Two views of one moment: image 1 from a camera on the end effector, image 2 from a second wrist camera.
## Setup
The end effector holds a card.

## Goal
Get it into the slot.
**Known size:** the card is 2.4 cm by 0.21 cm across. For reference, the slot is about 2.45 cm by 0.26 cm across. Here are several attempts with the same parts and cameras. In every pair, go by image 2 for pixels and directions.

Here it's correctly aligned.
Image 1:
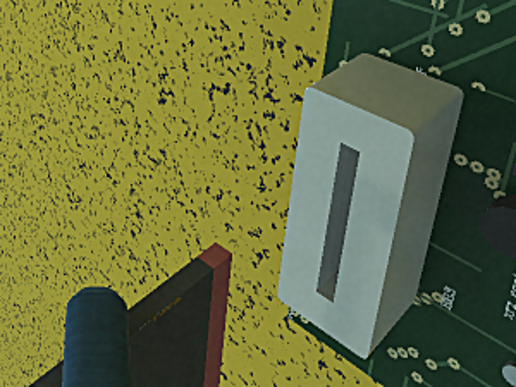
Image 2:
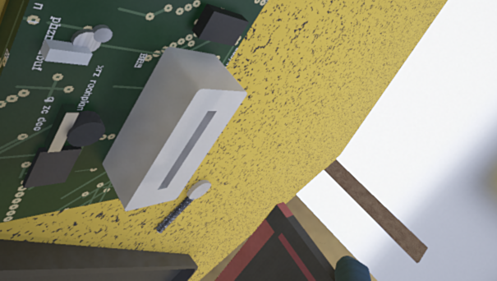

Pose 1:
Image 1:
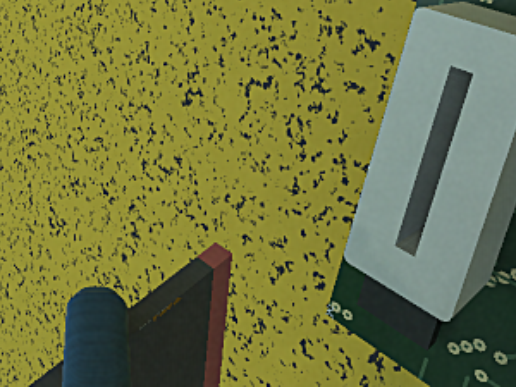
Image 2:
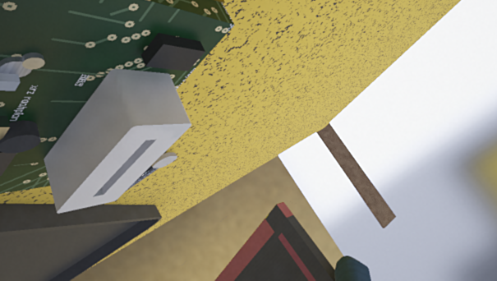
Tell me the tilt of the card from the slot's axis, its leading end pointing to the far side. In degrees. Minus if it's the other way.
11
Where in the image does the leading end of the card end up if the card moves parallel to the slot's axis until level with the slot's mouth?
(193, 124)

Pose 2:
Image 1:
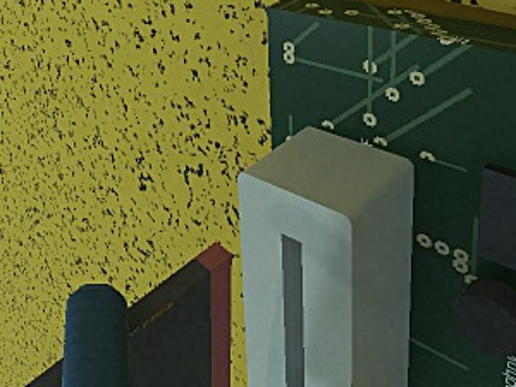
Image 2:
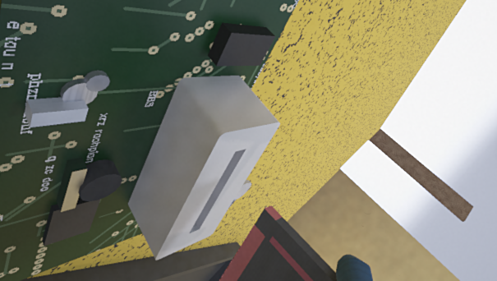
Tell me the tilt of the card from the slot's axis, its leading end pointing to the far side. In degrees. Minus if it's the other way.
1
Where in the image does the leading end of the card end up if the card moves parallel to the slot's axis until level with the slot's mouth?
(211, 210)
